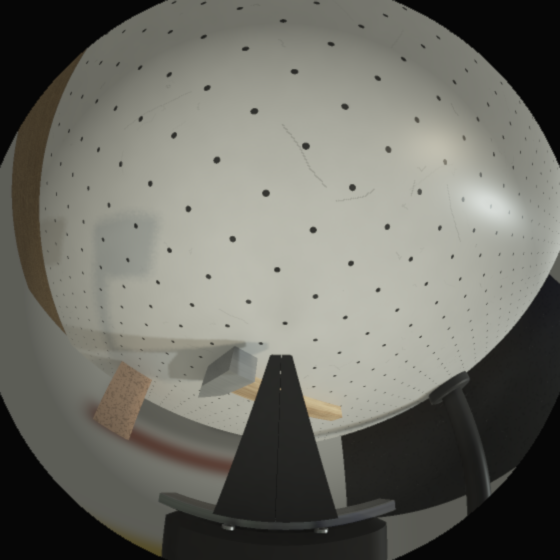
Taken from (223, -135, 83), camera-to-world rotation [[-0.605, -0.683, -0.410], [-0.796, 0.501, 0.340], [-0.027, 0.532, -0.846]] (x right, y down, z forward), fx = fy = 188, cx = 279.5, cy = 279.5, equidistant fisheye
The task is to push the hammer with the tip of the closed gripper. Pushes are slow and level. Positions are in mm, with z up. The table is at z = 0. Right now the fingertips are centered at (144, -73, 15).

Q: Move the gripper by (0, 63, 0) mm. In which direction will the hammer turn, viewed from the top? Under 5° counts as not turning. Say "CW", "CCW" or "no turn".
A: CCW
